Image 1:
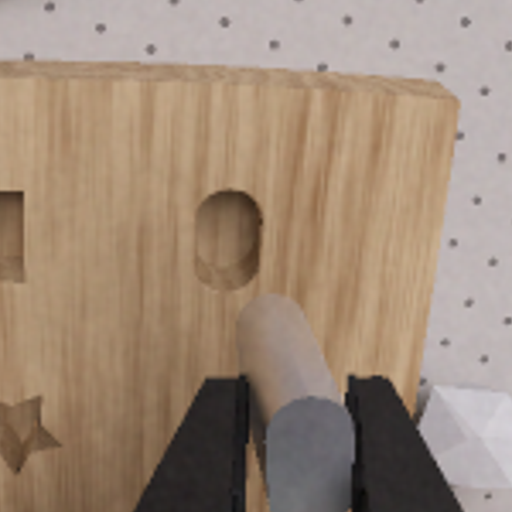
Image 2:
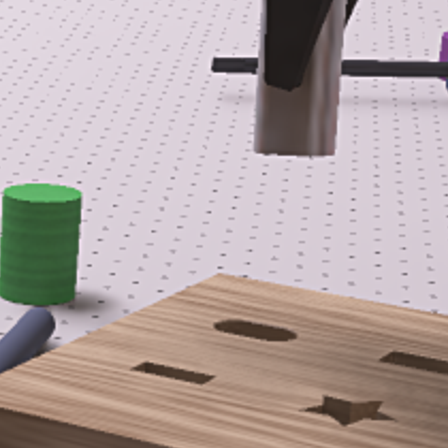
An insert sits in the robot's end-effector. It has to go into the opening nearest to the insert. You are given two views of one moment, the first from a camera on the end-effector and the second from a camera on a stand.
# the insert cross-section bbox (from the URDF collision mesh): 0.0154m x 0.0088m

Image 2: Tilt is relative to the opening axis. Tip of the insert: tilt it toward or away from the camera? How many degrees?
Away, 3°
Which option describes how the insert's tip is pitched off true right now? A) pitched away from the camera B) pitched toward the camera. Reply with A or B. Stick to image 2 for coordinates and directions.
B
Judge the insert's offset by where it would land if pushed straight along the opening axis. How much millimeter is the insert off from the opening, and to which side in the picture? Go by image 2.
3.2 mm to the right
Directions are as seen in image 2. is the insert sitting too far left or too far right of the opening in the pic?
too far right
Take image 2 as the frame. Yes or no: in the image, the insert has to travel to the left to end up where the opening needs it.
Yes
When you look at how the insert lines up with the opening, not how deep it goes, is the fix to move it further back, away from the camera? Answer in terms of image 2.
No
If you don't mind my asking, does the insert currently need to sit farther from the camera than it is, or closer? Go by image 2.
closer
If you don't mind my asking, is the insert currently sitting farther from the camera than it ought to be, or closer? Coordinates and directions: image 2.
farther
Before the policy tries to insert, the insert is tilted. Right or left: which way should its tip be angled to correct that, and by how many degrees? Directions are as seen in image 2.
Left, 3 degrees
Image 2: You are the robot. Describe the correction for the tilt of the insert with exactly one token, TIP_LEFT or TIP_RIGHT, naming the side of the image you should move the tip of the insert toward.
TIP_LEFT
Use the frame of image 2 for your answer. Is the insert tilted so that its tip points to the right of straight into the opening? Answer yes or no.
yes
